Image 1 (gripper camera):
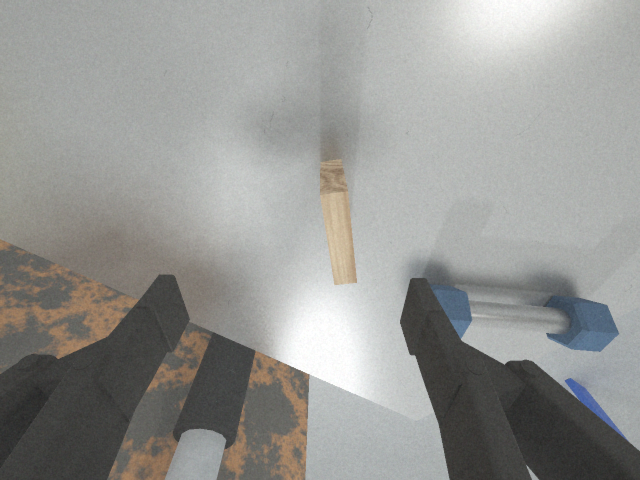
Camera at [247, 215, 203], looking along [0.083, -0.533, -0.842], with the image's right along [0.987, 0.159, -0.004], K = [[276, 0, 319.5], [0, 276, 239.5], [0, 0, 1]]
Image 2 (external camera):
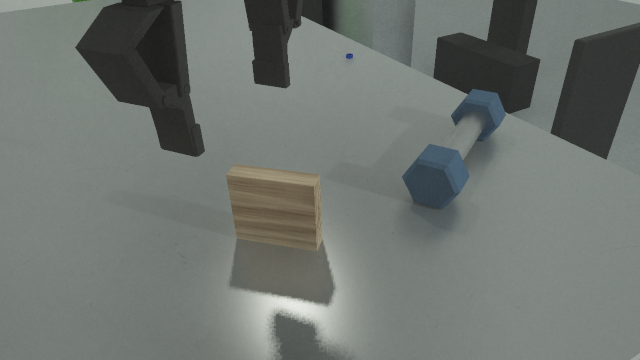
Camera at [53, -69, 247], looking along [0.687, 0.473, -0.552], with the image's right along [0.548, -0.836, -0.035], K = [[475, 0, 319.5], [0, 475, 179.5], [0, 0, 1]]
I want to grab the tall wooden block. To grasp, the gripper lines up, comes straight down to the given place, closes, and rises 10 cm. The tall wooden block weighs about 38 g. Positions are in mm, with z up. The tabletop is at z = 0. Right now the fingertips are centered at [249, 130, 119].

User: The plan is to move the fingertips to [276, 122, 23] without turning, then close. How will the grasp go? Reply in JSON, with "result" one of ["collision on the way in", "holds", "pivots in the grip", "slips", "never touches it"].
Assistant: {"result": "holds"}
